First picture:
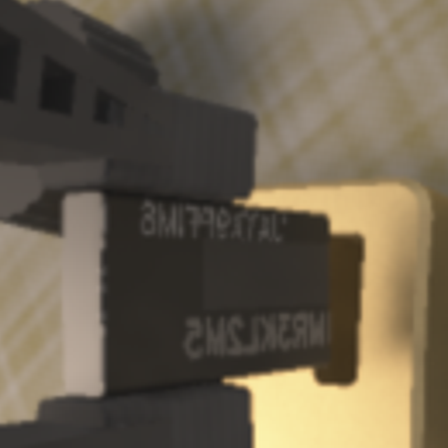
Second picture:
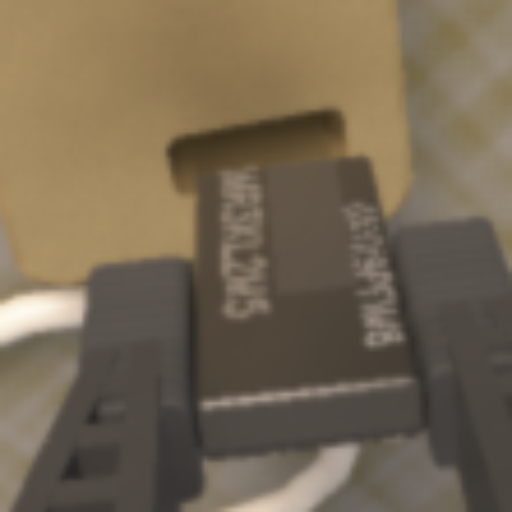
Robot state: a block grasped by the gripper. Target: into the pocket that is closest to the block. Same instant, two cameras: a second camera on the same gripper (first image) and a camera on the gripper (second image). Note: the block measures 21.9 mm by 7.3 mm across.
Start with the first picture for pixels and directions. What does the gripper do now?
Tilt the block's tail end 7 deg toward the top of the picture, pivoting on its tip. Move the block 1.9 mm toward the bottom of the picture and 0.6 mm to the far side. Then guide it straight in.
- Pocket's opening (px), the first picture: (338, 308)
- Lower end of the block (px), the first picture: (310, 290)
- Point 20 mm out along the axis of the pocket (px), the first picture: (264, 293)
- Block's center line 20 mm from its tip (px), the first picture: (228, 291)
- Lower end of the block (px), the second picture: (285, 189)
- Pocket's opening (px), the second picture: (258, 152)
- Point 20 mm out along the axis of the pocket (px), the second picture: (286, 226)
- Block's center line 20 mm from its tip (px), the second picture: (294, 273)
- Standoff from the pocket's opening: 9.5 mm
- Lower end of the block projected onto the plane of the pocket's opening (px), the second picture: (272, 155)
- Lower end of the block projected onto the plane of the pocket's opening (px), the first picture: (343, 297)
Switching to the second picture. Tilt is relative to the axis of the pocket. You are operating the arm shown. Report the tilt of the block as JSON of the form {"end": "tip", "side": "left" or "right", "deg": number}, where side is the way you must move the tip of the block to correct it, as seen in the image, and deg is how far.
{"end": "tip", "side": "left", "deg": 7}
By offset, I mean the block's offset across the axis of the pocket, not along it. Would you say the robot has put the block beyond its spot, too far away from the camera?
Yes
